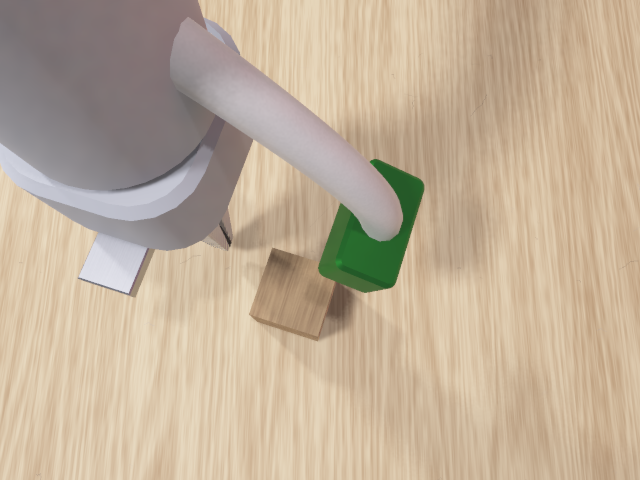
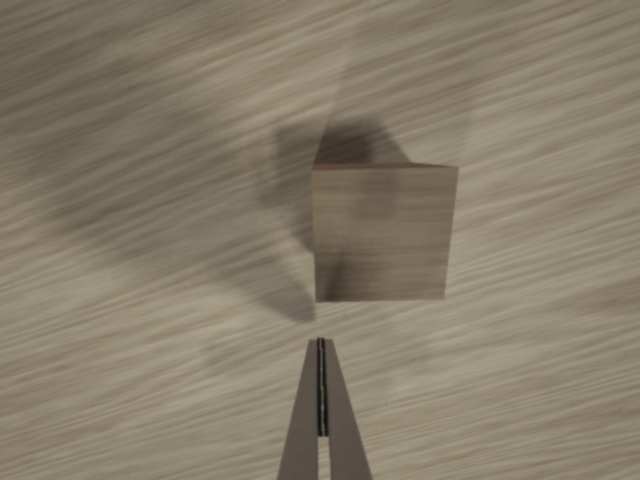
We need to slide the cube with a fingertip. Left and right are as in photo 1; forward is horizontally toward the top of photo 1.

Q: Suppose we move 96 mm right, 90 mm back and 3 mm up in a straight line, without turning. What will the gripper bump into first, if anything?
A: The cube
